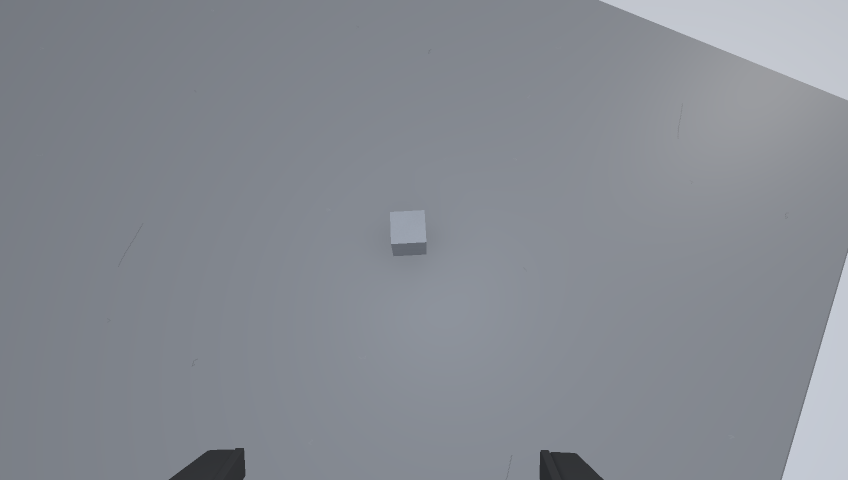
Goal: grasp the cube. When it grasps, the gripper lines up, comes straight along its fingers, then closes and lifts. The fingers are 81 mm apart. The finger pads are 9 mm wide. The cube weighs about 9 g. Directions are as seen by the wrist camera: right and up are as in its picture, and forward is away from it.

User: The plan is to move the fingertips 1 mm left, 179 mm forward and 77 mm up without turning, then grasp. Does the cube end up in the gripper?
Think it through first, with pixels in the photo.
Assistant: Open fingertips: (345, 216) and (470, 216)
Their height above the table: 10 mm
Way in: clear.
The fingers overlap it by 16 mm from their tips.
Width at the pads: 21 mm
Once gripped, the pads press on it head-on.
Weight: about 9 g
Center of mass: (408, 233)
The pads can hold that.
Answer: Yes
